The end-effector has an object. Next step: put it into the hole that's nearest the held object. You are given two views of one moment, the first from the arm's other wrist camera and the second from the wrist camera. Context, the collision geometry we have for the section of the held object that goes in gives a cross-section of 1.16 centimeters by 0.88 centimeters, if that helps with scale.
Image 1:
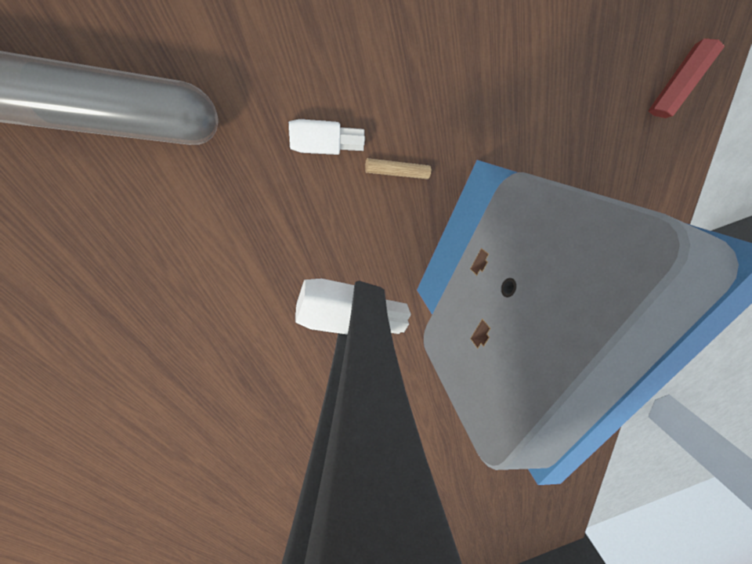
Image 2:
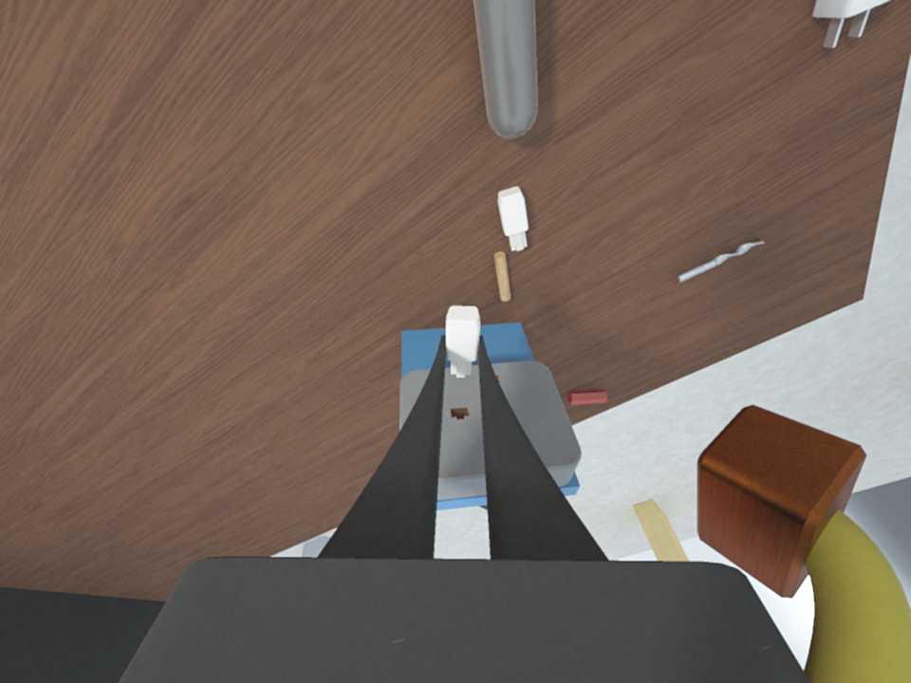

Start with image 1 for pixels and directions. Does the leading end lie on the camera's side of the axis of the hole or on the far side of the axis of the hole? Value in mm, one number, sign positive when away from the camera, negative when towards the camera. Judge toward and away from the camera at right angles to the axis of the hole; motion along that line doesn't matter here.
0.9
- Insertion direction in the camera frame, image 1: [0.92, 0.19, 0.34]
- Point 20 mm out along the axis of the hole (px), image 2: (460, 393)
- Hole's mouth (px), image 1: (480, 333)
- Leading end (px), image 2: (460, 370)
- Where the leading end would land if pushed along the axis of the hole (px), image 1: (479, 331)
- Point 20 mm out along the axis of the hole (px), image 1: (444, 328)
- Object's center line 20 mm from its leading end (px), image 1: (359, 311)
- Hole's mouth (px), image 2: (459, 412)
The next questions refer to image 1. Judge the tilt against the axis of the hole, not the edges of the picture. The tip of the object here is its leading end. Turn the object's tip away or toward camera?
toward
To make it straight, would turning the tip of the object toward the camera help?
Yes
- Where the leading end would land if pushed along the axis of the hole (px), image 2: (460, 410)
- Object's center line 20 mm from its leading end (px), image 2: (461, 346)
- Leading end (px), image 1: (403, 318)
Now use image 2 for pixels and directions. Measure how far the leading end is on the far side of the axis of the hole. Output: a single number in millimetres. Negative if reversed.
1.4
